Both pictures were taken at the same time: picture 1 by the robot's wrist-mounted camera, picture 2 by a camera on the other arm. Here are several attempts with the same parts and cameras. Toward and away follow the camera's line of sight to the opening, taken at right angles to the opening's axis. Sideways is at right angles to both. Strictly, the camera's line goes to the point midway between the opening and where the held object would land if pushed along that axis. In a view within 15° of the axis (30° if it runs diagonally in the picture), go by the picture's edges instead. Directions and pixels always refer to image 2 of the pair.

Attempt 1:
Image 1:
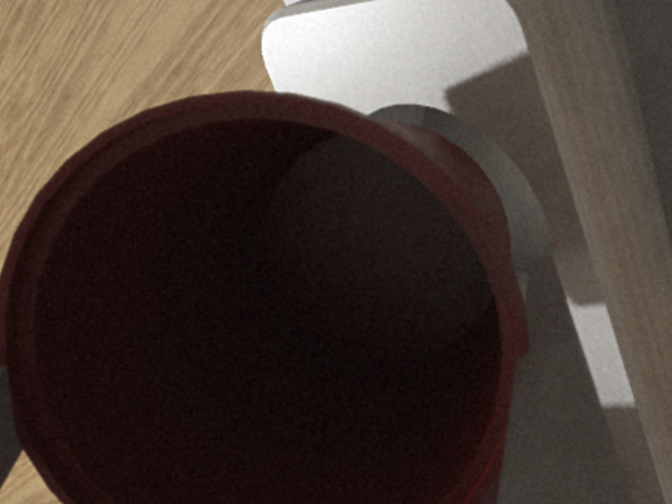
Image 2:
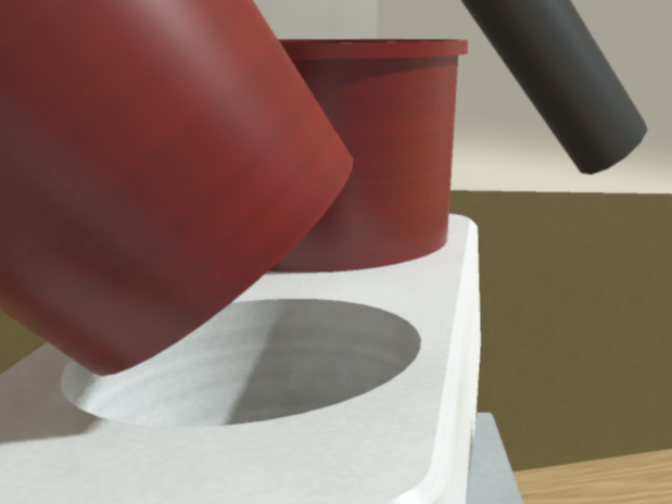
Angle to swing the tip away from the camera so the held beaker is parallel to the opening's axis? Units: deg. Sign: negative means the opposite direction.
-1
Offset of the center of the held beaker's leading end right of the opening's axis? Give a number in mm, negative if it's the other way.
-1.5
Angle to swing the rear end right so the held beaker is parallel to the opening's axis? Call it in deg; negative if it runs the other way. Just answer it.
34

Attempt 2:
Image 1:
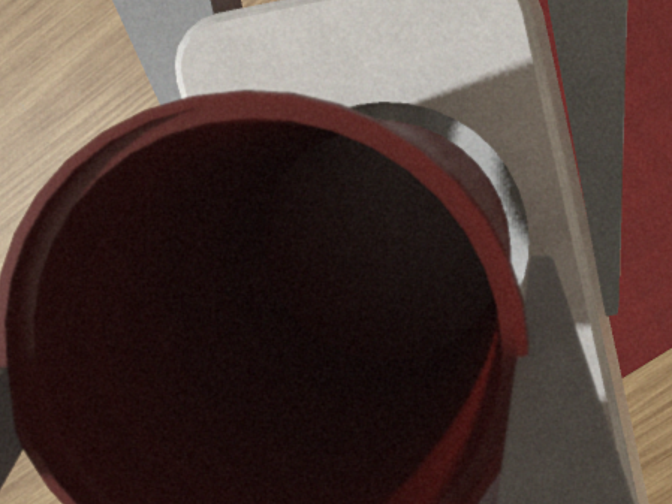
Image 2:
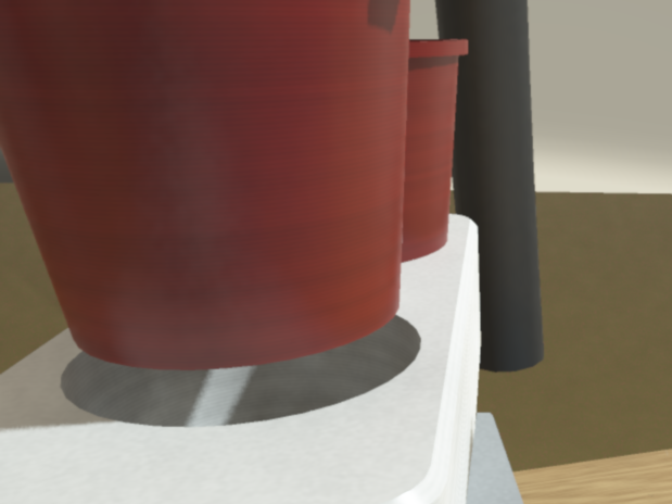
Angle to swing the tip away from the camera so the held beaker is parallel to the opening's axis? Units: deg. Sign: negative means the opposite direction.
0
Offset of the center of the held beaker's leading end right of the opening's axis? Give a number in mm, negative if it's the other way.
0.0
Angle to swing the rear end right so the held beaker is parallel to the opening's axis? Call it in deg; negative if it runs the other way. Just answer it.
0
